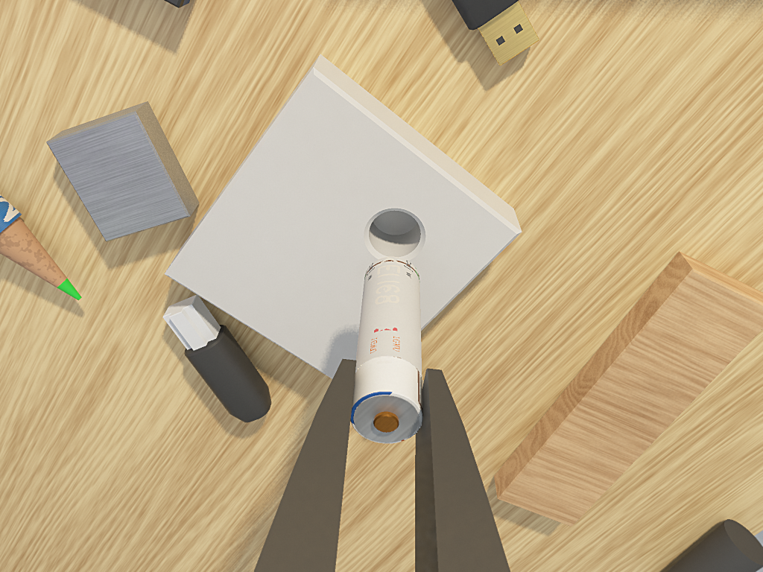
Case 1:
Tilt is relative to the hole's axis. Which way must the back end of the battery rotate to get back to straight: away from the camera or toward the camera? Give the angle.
Toward the camera, 3°
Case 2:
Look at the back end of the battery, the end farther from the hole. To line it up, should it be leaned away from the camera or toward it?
Toward it
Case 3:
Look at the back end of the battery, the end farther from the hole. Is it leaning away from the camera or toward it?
Away
